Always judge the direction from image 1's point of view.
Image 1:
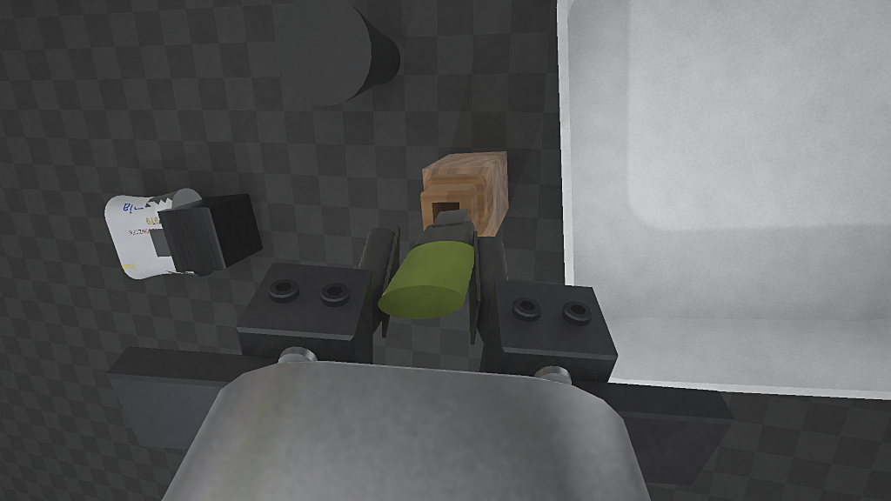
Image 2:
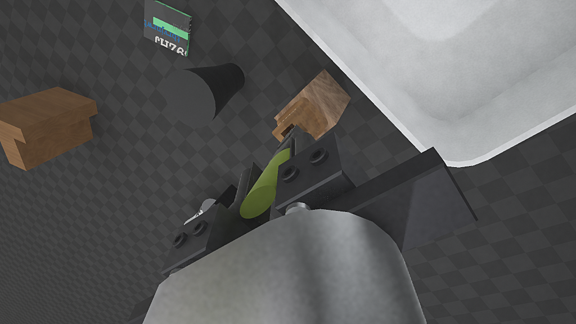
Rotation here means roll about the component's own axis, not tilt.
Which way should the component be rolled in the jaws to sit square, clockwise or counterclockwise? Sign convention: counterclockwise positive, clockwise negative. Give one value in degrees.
-13
